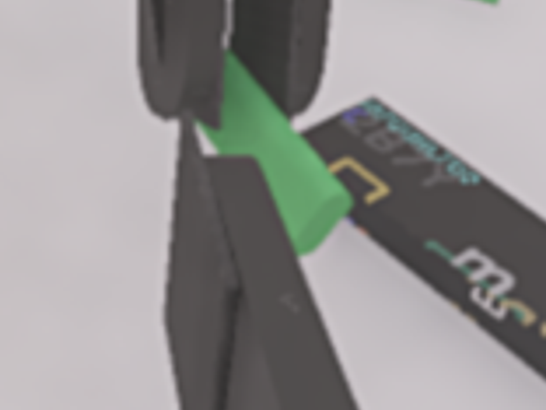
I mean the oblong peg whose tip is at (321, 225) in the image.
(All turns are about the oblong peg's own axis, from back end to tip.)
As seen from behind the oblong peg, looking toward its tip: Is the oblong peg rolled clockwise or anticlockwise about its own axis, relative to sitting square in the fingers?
Anticlockwise
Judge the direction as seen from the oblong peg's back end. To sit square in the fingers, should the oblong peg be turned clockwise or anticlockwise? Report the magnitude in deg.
23.0° clockwise
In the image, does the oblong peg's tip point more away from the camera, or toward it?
Toward
